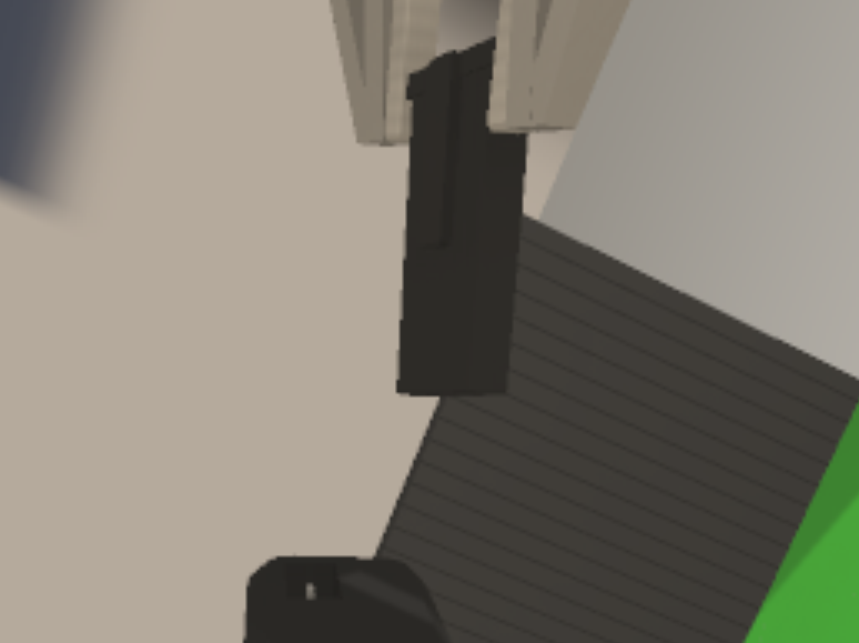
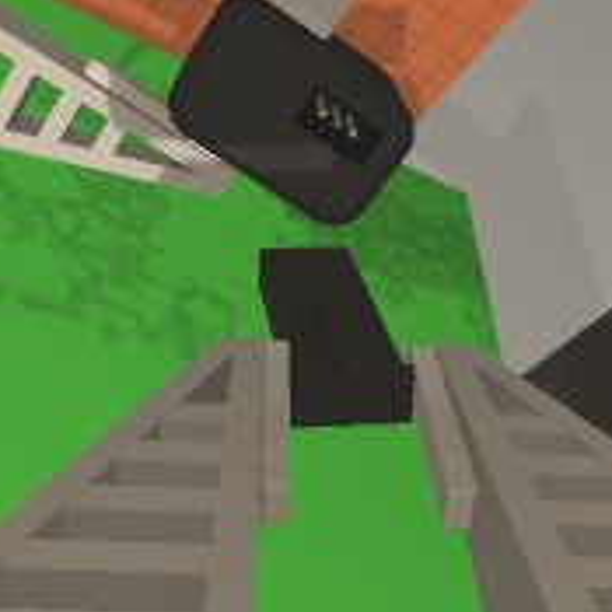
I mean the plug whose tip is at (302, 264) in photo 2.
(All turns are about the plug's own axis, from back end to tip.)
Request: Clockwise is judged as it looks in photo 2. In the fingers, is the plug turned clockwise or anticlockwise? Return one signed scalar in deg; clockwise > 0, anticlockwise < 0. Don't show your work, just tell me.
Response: 0
